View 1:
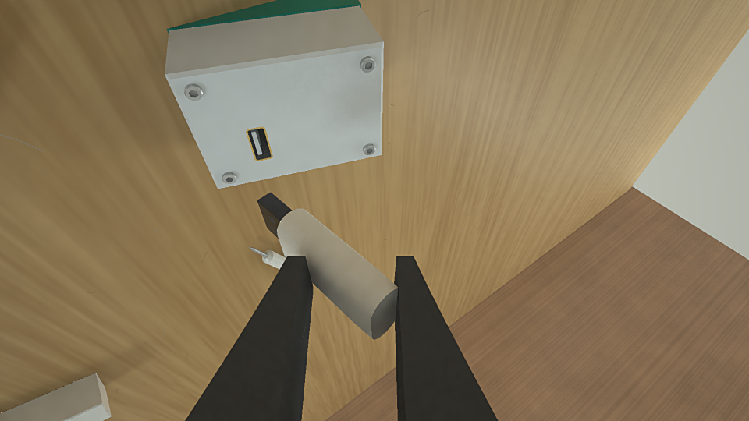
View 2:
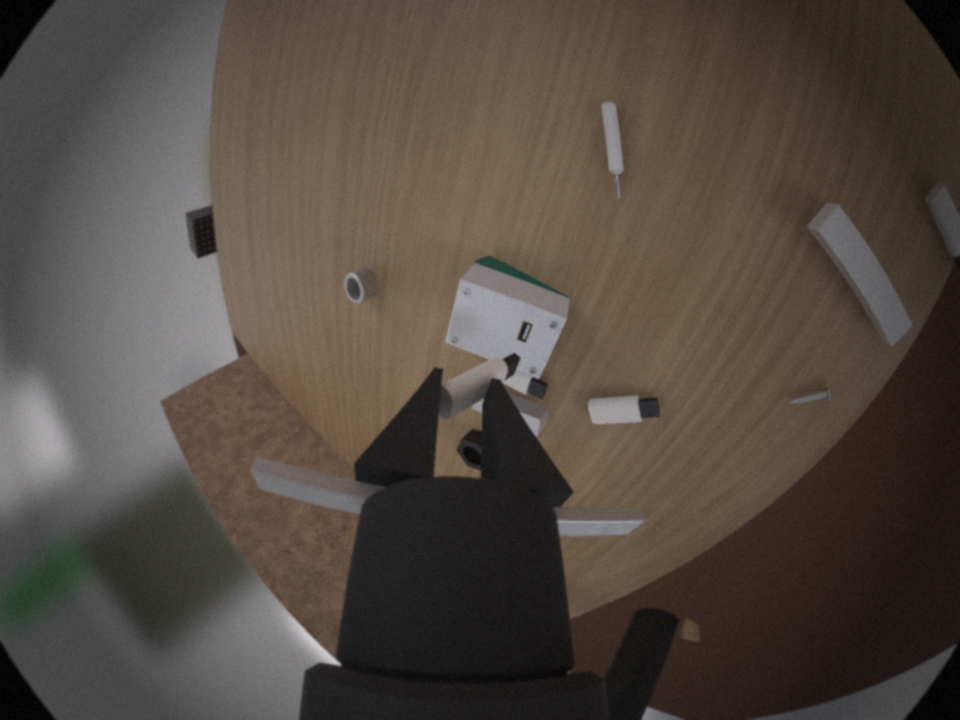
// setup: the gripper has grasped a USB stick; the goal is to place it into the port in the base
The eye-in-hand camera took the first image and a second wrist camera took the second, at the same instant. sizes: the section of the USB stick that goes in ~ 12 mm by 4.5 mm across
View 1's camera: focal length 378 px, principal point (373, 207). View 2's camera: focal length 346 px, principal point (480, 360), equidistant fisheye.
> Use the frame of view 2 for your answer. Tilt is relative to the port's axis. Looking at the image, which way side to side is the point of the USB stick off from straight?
Right
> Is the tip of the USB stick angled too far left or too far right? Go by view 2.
Too far right
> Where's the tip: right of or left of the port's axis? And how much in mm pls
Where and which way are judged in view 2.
0.6 mm right
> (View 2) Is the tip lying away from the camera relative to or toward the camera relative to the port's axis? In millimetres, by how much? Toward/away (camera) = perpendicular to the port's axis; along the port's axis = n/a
0.5 mm away
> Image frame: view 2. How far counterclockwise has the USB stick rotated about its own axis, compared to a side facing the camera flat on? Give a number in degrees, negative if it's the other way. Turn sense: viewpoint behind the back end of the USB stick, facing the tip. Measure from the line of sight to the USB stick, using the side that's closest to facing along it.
29
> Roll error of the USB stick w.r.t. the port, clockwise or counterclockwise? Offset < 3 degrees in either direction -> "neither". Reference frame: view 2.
neither
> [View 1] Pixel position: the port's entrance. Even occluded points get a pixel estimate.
(259, 144)
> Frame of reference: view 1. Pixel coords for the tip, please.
(268, 210)
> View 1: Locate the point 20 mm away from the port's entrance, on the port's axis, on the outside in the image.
(266, 186)
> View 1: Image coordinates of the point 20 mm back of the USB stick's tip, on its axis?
(314, 250)
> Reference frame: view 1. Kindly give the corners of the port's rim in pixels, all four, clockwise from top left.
(247, 130), (263, 127), (271, 157), (256, 160)
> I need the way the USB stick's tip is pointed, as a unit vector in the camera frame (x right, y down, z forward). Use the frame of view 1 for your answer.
[-0.71, -0.51, 0.48]
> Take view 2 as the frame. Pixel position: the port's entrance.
(524, 332)
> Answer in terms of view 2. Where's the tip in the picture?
(514, 363)
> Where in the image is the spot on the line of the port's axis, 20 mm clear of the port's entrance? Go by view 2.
(517, 351)
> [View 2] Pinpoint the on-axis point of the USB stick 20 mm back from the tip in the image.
(486, 379)
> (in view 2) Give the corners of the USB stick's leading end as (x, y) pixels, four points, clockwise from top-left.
(514, 352), (521, 357), (514, 375), (507, 369)
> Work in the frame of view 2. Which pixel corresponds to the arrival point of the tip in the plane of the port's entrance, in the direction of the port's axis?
(525, 333)
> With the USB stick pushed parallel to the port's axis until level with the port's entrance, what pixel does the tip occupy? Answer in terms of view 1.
(257, 143)
